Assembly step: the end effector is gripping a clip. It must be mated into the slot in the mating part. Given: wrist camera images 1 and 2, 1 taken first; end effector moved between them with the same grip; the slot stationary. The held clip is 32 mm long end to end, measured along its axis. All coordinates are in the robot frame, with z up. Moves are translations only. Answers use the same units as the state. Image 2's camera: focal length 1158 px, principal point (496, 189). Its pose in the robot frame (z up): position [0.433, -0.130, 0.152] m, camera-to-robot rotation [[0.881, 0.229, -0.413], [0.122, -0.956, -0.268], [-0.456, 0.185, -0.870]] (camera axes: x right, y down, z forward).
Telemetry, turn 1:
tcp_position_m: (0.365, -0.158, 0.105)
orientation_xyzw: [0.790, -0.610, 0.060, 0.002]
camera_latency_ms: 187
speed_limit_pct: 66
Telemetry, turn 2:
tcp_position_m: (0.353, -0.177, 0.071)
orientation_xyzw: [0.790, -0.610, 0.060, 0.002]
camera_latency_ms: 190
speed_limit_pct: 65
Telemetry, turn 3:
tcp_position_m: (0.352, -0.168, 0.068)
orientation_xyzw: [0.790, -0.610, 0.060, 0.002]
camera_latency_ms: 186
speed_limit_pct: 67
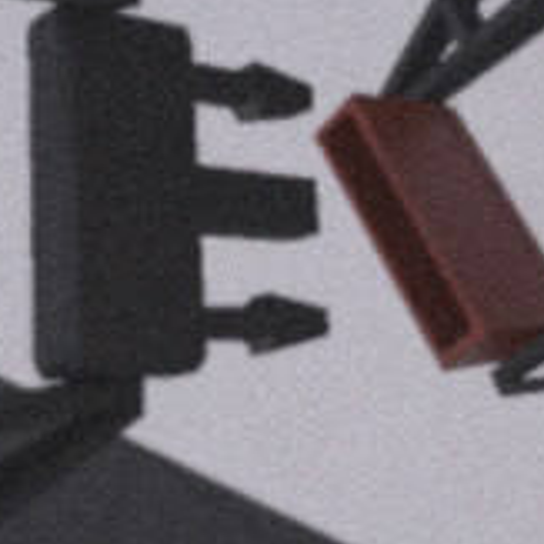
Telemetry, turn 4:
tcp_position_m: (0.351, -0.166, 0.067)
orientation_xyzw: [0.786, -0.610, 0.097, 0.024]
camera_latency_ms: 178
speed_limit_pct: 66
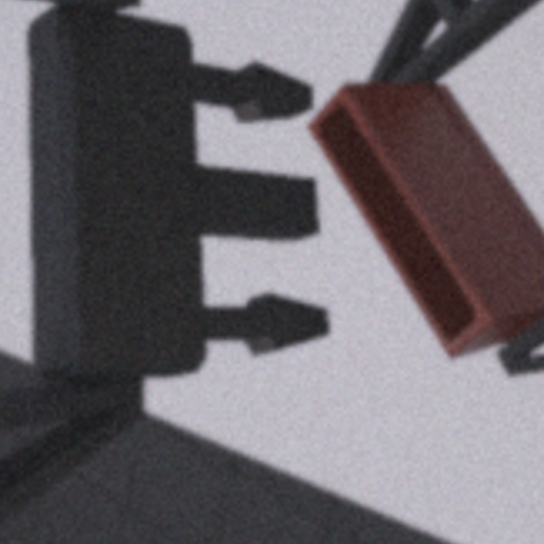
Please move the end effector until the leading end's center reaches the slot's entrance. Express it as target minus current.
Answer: (0.004, -0.003, -0.013)
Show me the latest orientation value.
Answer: [0.786, -0.610, 0.097, 0.024]
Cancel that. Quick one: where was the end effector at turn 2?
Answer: (0.353, -0.177, 0.071)
